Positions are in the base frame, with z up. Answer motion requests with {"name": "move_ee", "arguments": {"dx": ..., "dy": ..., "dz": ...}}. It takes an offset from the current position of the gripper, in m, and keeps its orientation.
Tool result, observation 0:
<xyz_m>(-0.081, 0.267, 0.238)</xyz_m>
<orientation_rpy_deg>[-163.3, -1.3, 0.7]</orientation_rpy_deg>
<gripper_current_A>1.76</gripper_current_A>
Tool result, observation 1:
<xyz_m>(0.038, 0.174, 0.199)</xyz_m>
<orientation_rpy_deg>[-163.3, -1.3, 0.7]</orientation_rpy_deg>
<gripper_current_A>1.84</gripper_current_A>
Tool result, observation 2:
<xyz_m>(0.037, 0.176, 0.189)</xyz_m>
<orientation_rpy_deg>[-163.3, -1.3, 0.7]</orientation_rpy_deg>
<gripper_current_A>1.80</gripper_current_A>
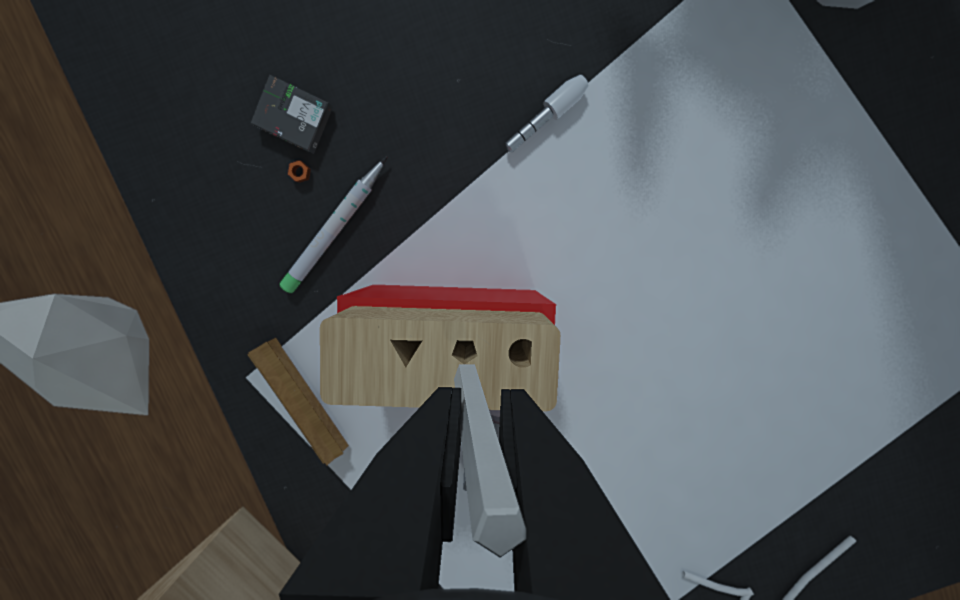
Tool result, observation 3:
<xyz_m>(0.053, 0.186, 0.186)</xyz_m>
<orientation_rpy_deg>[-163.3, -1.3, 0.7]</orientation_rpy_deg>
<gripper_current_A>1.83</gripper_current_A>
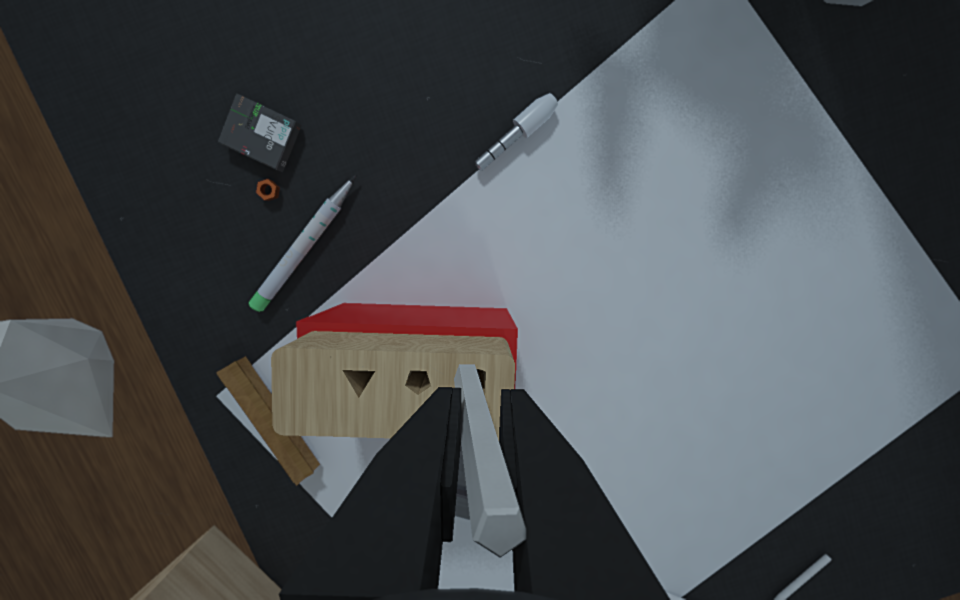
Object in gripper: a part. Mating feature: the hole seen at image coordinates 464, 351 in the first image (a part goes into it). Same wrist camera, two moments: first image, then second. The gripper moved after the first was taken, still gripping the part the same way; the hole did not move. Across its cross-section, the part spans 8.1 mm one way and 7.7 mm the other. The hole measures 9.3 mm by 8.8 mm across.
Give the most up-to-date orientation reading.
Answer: [-163.3, -1.3, 0.7]

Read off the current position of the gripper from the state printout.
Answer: (0.053, 0.186, 0.186)
